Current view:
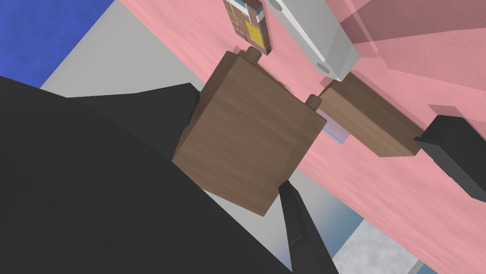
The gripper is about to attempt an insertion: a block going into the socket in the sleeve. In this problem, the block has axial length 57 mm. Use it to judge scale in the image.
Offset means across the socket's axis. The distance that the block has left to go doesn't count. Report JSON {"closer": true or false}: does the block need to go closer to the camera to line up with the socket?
{"closer": true}

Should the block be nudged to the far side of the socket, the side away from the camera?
No

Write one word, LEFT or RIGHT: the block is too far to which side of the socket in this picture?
RIGHT

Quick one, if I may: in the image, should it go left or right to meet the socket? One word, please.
left

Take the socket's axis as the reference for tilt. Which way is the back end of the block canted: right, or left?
It's canted right.

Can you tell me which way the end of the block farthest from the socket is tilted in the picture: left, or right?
Right

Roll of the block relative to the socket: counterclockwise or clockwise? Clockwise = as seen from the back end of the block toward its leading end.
Counterclockwise

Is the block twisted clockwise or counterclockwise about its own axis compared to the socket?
Counterclockwise

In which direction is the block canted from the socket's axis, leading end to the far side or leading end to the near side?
Near side

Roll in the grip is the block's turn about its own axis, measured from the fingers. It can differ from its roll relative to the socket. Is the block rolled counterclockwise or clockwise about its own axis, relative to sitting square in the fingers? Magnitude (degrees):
19° clockwise
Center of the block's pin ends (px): (288, 74)
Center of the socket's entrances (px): (301, 38)
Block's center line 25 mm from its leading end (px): (255, 126)
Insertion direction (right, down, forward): [0.64, -0.77, 0.03]
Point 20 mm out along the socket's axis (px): (269, 77)
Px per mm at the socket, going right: 2.5
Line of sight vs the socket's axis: 72°
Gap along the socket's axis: 13.2 mm
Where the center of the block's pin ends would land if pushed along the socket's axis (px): (308, 50)
